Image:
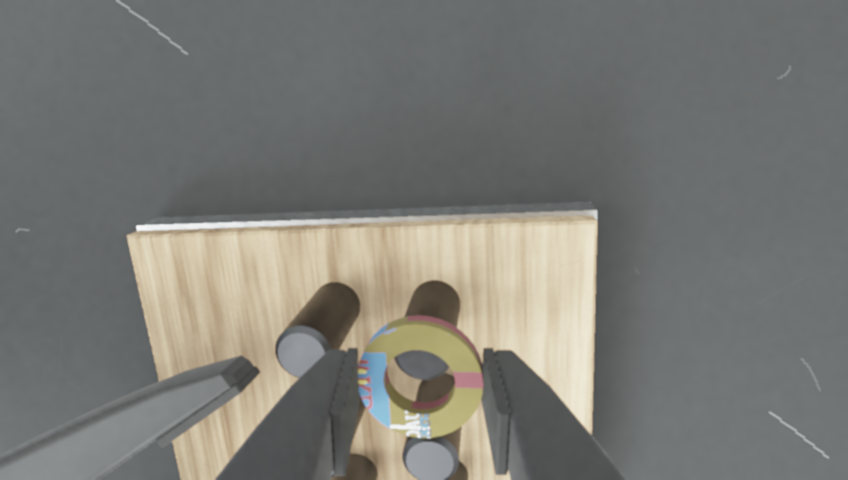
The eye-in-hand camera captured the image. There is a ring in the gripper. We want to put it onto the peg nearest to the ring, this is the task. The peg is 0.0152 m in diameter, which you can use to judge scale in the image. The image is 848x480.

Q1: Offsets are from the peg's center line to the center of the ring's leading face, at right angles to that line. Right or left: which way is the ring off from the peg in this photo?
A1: It's off to the right.
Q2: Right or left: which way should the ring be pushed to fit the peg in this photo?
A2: It should be pushed to the left.
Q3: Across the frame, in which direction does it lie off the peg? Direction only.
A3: right
